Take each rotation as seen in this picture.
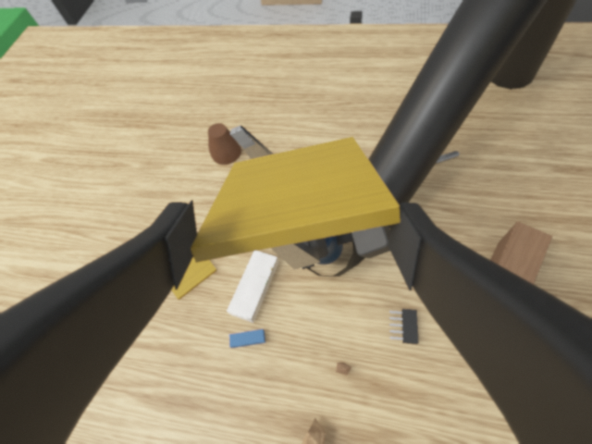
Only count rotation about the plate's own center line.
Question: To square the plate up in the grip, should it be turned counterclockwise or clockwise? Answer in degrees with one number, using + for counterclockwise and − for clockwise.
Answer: -13
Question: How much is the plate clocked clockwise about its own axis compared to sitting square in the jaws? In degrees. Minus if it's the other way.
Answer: -13
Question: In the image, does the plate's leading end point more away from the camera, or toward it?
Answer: Away
